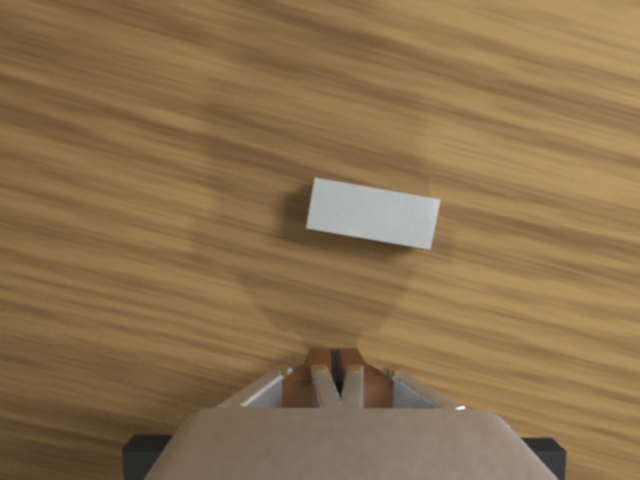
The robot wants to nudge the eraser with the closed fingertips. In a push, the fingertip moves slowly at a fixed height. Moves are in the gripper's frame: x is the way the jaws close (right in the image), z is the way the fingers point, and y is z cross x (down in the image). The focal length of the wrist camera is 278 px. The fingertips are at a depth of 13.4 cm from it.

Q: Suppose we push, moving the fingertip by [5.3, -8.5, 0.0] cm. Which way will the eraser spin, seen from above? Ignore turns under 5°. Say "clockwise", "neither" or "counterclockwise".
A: counterclockwise

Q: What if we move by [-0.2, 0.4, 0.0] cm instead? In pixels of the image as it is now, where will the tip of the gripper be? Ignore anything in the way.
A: [330, 374]

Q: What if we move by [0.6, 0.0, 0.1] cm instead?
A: [345, 366]

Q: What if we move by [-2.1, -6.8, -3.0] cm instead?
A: [283, 229]
